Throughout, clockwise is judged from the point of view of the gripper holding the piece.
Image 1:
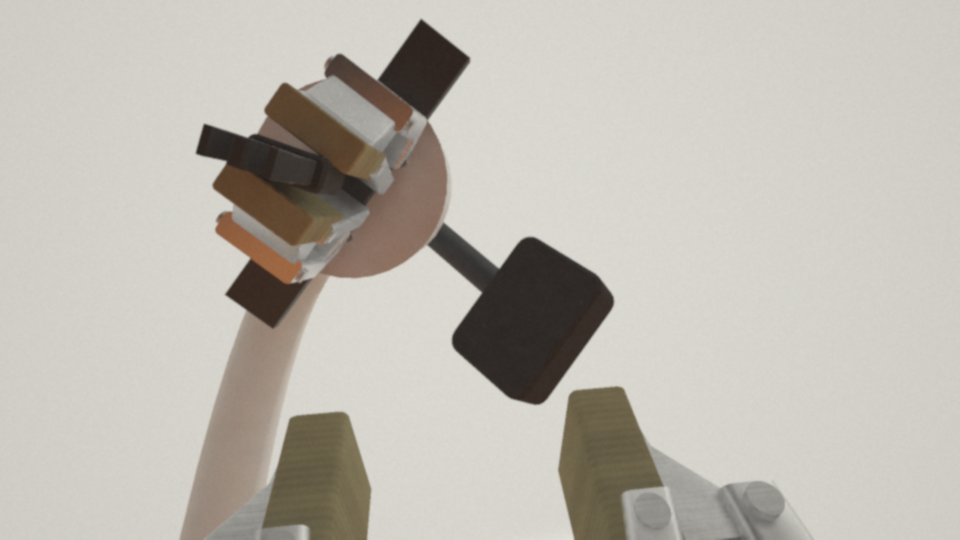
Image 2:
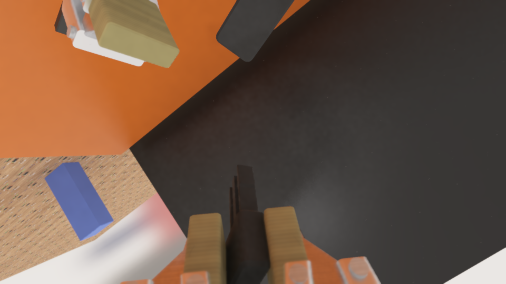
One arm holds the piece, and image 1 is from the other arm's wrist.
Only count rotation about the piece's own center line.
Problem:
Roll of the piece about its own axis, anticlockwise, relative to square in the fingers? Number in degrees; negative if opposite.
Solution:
-17.8
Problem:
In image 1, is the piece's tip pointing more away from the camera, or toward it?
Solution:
Toward
